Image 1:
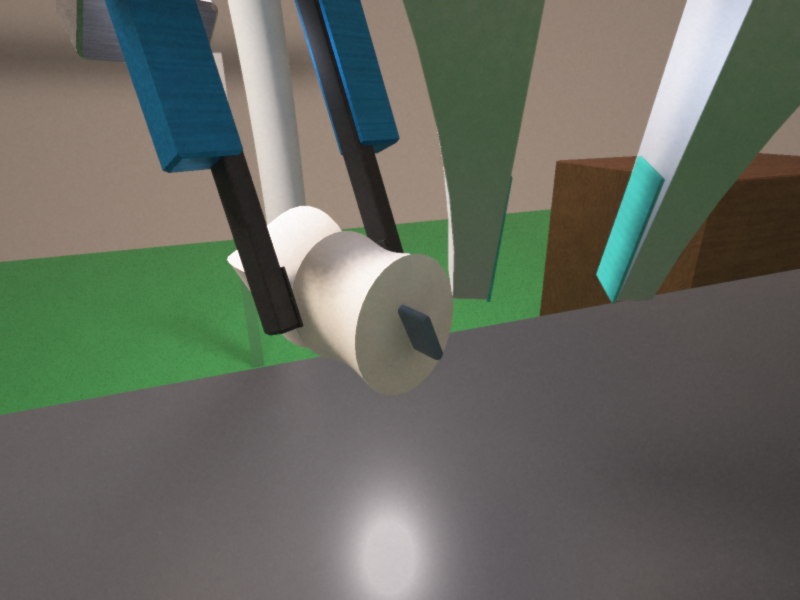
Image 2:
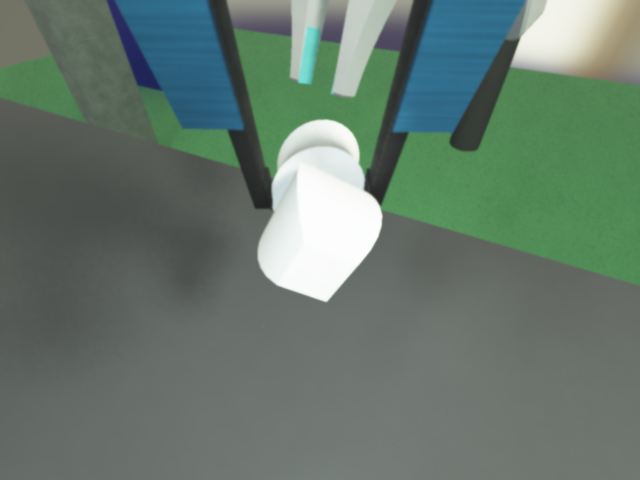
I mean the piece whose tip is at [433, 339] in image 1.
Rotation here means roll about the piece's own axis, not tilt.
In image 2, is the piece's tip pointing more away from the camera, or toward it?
away

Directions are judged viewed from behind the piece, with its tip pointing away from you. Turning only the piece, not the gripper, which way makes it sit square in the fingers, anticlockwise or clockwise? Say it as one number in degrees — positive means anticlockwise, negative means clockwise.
27.2

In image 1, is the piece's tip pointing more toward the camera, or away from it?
toward
